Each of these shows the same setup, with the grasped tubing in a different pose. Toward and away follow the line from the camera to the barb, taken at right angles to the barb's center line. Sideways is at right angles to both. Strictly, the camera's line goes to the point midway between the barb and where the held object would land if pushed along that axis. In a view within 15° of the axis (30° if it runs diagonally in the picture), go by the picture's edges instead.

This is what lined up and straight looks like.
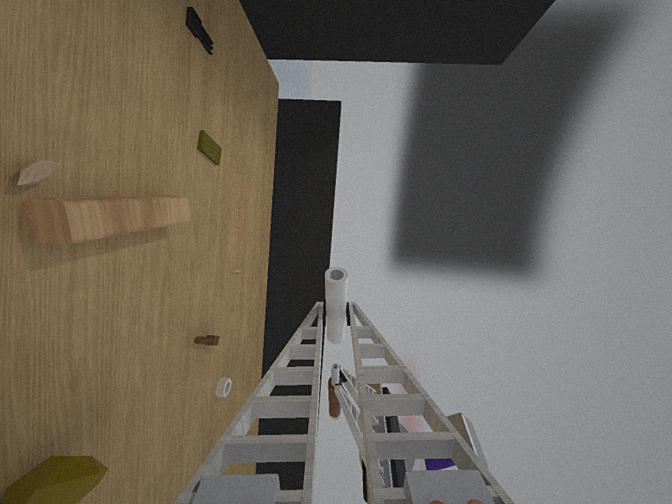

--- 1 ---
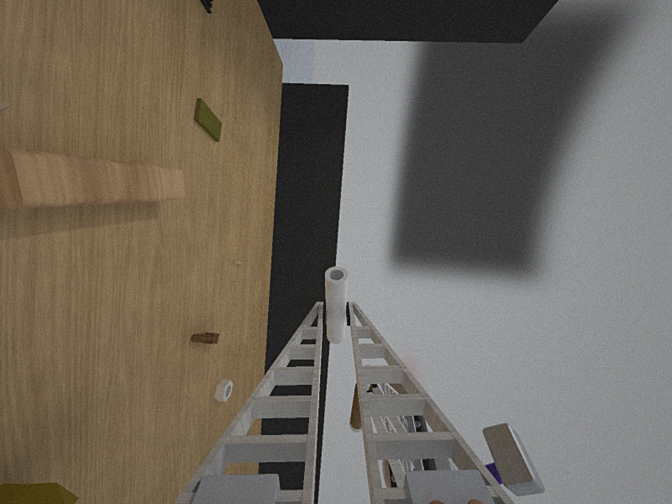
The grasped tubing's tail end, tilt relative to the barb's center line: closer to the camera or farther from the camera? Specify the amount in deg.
0°
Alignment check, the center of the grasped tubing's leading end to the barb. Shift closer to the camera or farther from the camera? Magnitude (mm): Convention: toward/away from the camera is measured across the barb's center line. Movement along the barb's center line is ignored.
Closer, 15.4 mm

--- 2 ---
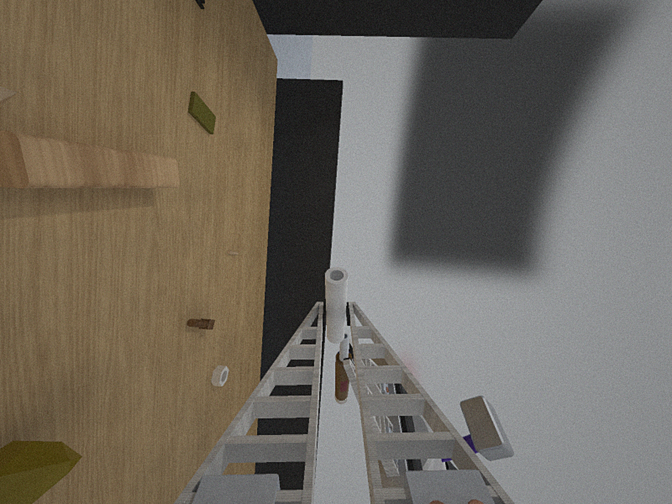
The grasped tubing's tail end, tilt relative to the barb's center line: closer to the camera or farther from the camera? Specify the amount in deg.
0°
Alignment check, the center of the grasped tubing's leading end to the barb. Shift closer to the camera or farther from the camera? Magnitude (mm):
Farther, 0.9 mm

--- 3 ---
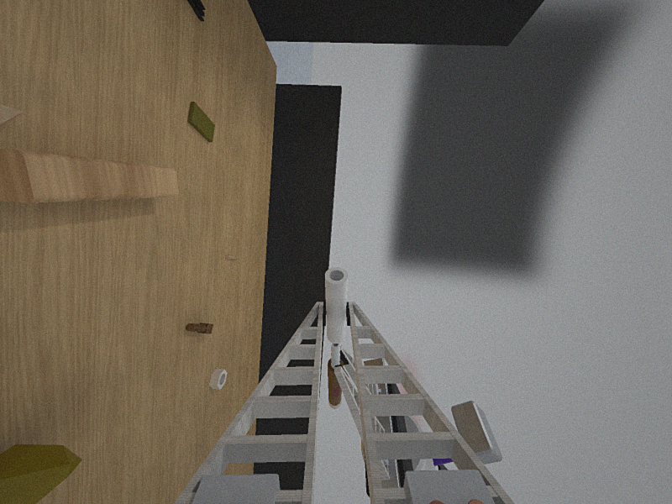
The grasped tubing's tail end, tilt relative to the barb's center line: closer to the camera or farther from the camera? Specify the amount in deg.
0°
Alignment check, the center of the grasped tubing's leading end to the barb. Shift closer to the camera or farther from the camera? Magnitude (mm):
Farther, 0.1 mm

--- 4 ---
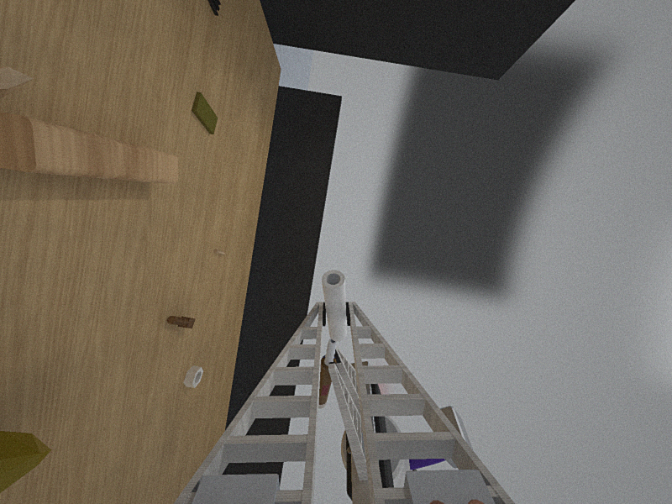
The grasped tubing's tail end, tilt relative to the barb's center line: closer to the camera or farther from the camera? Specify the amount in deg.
Closer, 8°
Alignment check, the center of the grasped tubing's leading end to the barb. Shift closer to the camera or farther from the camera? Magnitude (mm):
Farther, 2.0 mm

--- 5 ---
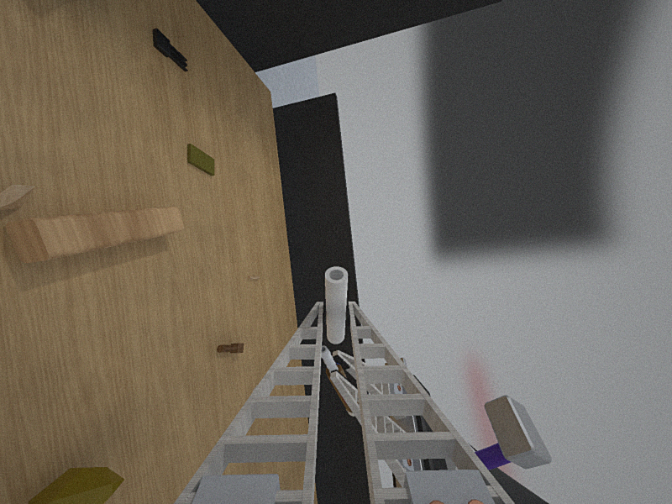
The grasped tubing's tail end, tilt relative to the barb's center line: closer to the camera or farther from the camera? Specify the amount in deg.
Closer, 7°

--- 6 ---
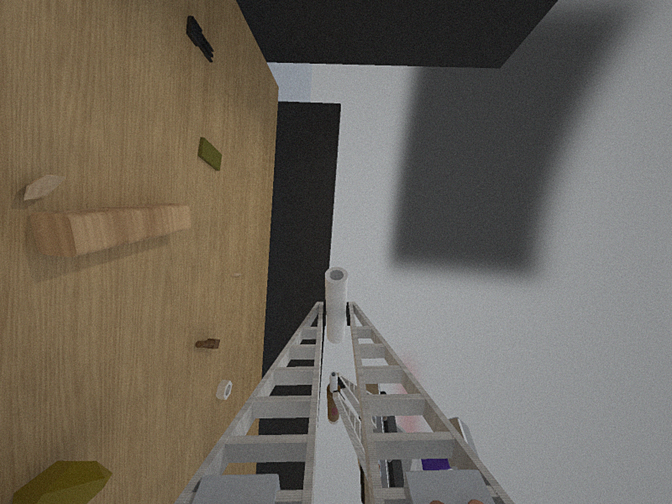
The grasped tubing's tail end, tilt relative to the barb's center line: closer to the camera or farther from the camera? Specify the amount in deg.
0°
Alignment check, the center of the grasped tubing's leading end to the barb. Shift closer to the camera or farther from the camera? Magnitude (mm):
Closer, 2.0 mm

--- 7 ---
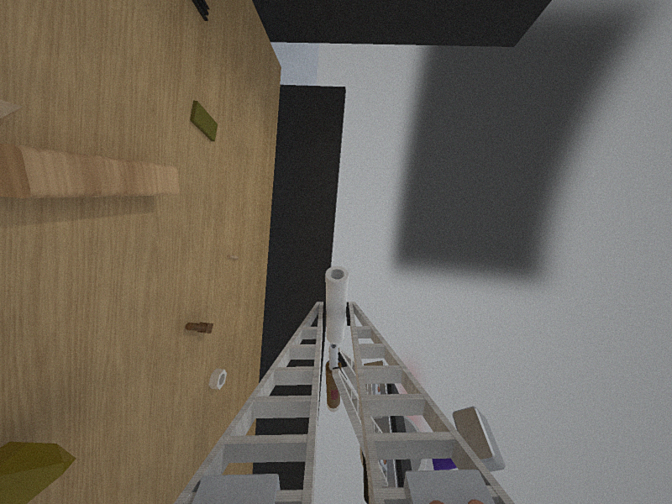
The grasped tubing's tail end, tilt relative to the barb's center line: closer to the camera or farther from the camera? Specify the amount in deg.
Farther, 1°
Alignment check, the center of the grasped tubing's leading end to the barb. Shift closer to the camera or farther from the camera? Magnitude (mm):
Closer, 1.7 mm
